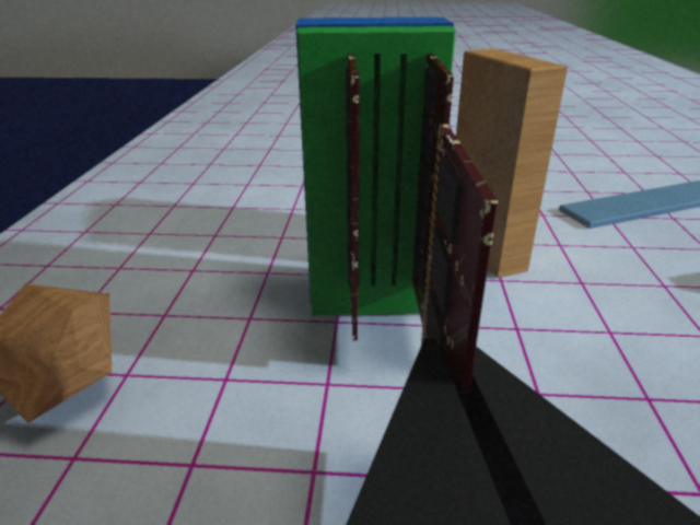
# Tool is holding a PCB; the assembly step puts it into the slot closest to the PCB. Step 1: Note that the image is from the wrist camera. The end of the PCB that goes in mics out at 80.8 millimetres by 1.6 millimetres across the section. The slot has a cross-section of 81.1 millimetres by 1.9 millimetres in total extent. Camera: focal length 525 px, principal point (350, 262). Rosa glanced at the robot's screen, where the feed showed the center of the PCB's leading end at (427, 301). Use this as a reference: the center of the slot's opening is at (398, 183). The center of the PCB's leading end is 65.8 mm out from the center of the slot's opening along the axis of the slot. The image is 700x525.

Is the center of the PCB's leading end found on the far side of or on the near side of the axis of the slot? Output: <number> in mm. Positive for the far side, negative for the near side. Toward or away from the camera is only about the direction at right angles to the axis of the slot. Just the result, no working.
2

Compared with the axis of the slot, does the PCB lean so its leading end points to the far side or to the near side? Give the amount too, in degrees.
Far side, 1.4°
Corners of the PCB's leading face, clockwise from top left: (438, 133), (446, 133), (420, 424), (414, 424)
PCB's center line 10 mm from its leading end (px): (434, 327)
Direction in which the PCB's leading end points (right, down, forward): [-0.01, -0.49, 0.87]
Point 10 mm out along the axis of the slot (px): (401, 194)
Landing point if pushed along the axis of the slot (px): (397, 189)
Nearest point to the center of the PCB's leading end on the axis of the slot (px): (428, 292)
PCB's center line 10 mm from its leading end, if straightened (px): (435, 328)
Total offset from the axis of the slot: 2 mm
